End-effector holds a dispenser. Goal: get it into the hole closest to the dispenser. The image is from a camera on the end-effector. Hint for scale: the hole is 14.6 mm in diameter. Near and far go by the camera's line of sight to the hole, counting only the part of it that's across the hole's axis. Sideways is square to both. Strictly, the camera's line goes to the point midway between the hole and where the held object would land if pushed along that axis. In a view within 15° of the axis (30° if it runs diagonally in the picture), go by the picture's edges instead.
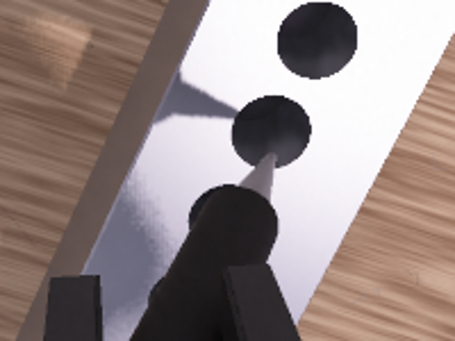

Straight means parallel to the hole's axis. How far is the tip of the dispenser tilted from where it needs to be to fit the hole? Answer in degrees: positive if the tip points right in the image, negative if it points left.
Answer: +20.1°

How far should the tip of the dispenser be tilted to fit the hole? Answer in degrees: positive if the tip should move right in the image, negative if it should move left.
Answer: -20.1°

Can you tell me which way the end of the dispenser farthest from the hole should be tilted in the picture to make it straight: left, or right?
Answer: Right

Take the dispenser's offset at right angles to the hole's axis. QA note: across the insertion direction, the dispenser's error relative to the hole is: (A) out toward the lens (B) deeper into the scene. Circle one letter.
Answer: A

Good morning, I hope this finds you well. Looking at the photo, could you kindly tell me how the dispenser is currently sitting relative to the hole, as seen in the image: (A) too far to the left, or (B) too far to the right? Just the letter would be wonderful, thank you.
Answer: A

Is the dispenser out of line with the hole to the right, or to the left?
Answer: left

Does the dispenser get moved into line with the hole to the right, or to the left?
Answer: right
